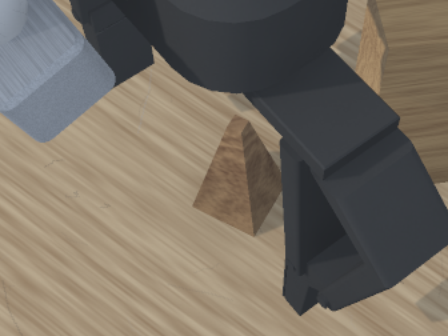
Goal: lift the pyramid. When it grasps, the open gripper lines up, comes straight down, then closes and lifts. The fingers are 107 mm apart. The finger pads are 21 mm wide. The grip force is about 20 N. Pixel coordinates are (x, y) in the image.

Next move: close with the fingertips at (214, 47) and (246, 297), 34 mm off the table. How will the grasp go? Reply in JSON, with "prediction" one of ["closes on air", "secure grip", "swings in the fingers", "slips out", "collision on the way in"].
{"prediction": "secure grip"}
